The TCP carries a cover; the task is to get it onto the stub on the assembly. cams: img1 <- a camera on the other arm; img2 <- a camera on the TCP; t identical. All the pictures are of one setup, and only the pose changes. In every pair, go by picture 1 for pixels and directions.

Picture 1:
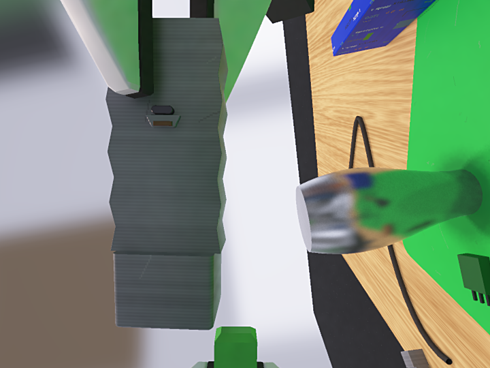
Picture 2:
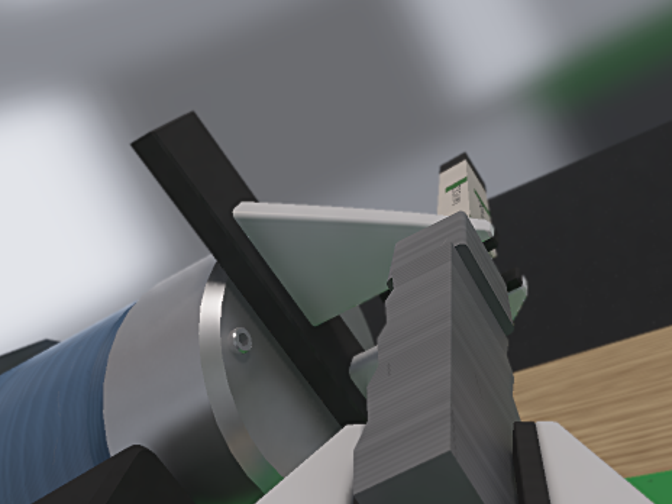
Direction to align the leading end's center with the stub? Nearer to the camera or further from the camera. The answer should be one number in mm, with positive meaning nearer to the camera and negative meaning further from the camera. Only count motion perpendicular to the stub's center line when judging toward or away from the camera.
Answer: 4.6

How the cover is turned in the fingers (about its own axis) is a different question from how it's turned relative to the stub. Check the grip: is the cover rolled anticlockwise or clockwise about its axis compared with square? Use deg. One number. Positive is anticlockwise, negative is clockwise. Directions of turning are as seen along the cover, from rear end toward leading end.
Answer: 28

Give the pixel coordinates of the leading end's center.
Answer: (174, 309)

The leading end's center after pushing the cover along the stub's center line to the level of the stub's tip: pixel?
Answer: (174, 319)

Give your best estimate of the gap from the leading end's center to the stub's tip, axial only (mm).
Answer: 2.1

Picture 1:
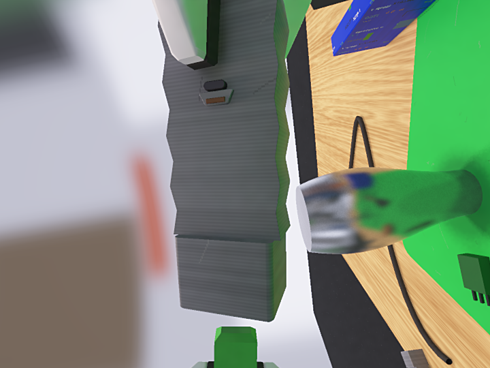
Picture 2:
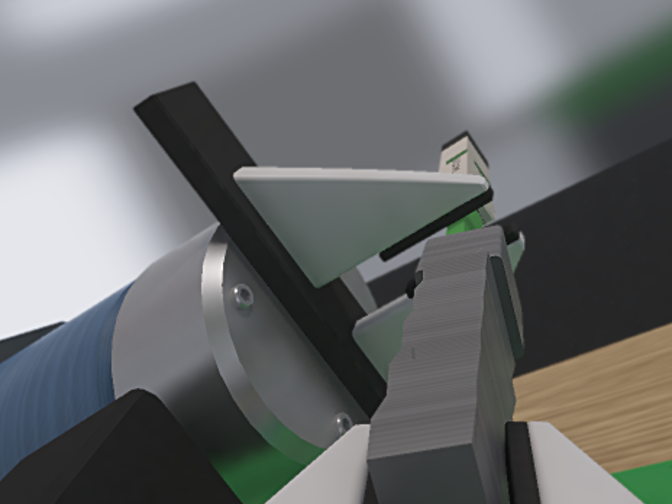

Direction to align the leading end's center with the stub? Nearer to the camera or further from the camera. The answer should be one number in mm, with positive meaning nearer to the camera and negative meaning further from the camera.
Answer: 1.8

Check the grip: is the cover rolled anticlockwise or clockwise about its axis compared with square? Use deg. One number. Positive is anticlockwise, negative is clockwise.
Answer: 13

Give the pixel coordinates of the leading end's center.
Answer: (236, 296)

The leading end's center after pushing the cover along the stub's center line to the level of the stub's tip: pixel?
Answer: (236, 324)

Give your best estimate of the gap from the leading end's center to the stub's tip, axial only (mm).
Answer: 5.6

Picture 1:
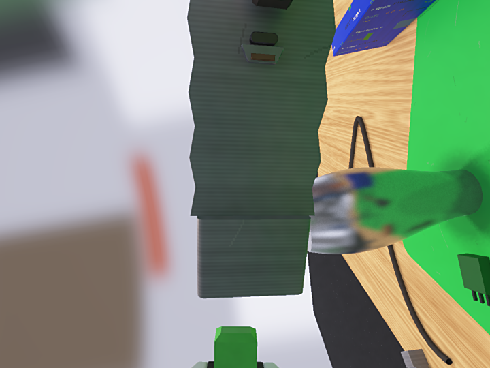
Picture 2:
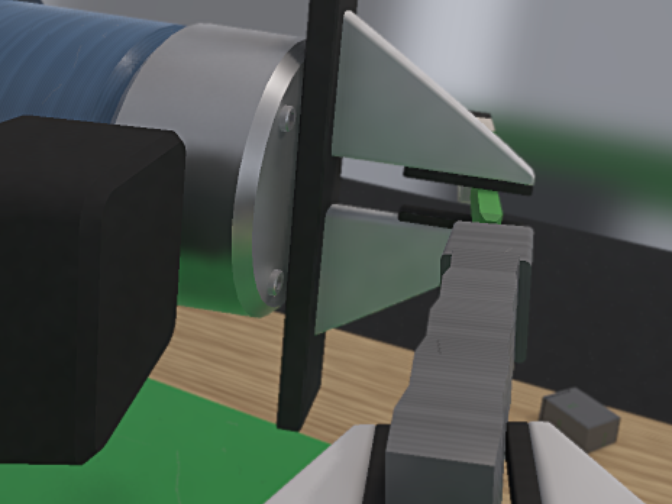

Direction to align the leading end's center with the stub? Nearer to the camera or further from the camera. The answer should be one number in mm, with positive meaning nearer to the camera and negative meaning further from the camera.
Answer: 0.1

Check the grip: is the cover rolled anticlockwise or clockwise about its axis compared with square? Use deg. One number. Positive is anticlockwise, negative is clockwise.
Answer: -1

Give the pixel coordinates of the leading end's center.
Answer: (246, 275)

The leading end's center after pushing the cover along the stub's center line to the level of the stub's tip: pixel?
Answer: (245, 329)

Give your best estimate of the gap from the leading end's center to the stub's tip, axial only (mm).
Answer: 10.4

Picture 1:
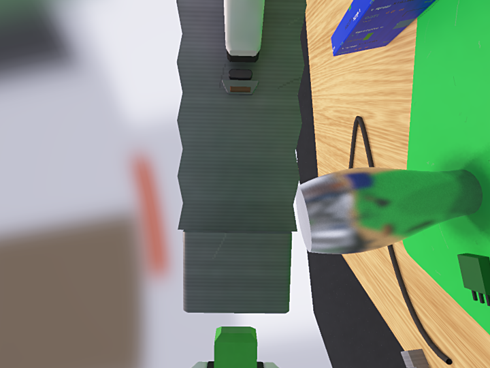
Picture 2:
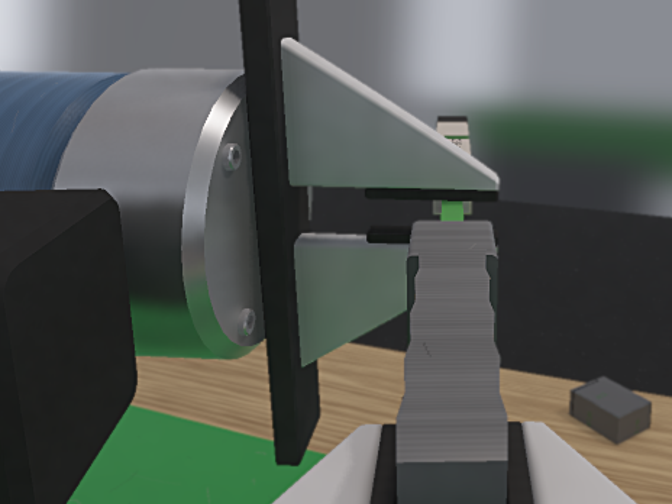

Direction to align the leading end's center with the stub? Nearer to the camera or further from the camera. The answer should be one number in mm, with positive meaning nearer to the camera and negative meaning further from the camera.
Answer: 0.0

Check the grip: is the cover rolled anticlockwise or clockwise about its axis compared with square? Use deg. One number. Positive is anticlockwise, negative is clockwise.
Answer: 0

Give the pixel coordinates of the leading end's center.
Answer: (236, 294)

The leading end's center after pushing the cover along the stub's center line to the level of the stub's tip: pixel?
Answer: (236, 329)

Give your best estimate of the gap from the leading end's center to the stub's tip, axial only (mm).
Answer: 6.7

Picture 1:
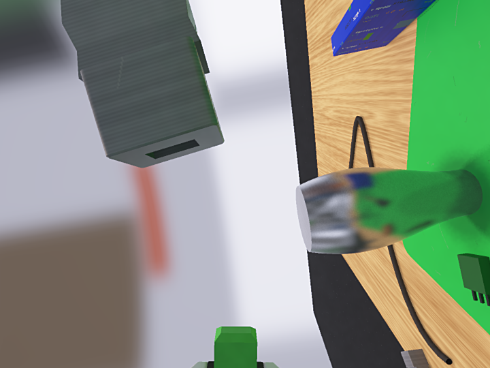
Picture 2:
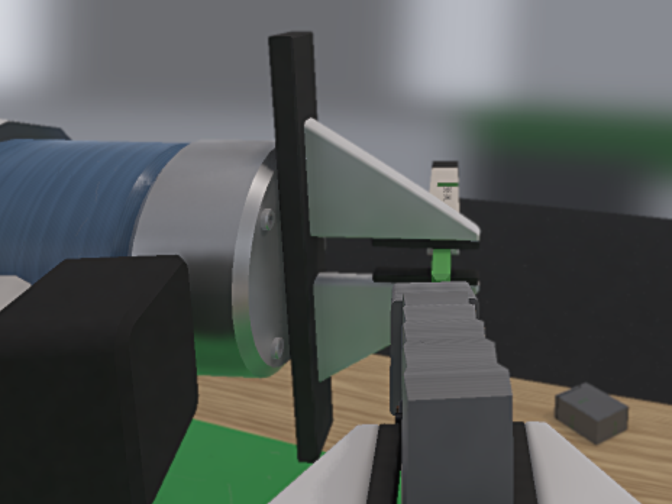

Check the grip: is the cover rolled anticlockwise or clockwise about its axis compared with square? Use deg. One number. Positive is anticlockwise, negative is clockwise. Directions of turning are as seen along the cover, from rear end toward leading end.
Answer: 0

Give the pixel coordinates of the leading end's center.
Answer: (173, 149)

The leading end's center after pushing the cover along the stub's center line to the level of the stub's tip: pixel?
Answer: (175, 332)

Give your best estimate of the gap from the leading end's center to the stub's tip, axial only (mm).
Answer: 32.6
